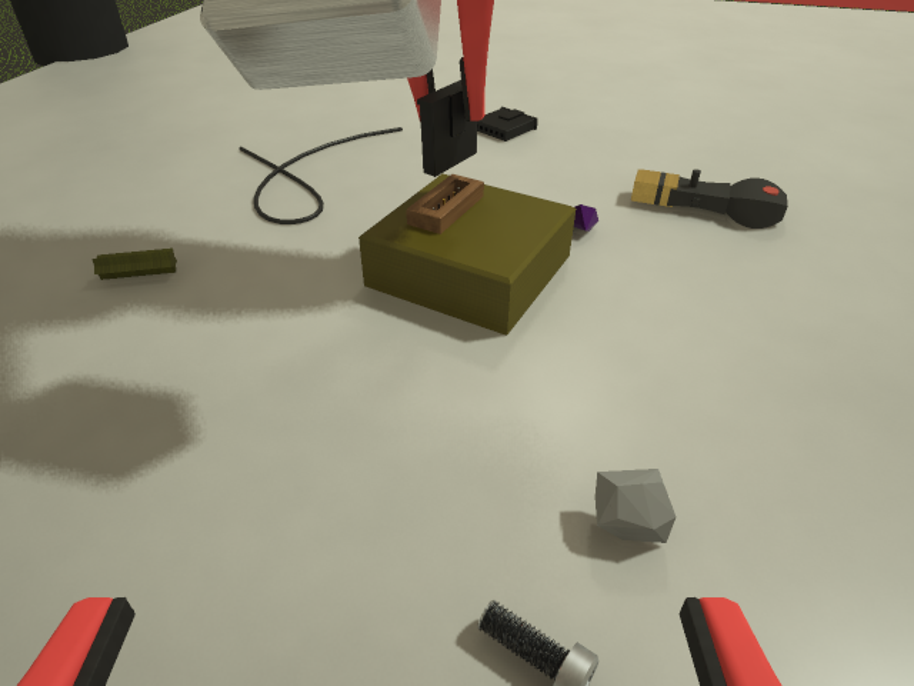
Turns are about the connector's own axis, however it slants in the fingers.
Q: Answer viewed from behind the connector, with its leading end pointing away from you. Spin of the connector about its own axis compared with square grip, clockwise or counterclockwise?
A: Clockwise
